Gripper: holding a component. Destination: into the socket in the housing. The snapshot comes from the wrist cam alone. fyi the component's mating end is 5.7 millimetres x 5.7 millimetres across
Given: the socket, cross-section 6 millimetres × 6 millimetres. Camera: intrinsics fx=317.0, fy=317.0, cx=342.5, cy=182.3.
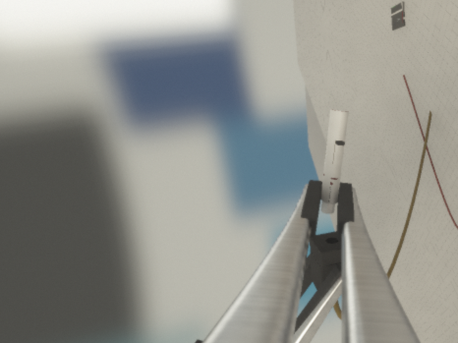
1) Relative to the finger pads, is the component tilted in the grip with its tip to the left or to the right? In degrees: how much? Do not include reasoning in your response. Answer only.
Left, 2°
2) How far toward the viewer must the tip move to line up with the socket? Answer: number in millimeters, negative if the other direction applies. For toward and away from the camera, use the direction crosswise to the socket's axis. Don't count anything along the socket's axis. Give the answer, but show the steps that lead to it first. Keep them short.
Tip at (327, 211), socket at (332, 240)
Gap along the axis ≈ 13.8 mm
Pushed straight in, it lands at (328, 239)
Its miss has a component of 1.4 px away from the viewer
Scale that way ≈ 1.01 px/mm
Offset = 1.4 / 1.01 = 1.4 mm
So: 1.4
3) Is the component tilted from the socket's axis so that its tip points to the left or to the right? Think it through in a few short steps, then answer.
Tip at (327, 211)
30 mm back along its center line: (335, 146)
If it were straight, that would be at (325, 146)
The difference has a component of 9.6 px to the right
At about 2.34 px/mm, that's 9.6 / 2.34 = 4.1 mm
Its tail end leans asin(4.1 / 30) = 8° that way, so its tip points to the left
So: Left
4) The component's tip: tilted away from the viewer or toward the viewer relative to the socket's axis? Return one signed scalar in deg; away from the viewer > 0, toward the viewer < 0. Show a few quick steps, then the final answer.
If it were straight, the component would be seen about 67° from end-on
It's seen about 70° from end-on
Its tail end leans 70 - 67 = 3° away from the viewer, so its tip points toward the viewer
So: -3
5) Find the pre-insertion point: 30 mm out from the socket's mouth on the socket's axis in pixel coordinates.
(330, 178)
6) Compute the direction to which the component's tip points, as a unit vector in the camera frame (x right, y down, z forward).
[-0.12, 0.96, 0.24]
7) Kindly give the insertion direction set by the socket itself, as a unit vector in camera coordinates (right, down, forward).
[0.01, 0.95, 0.30]
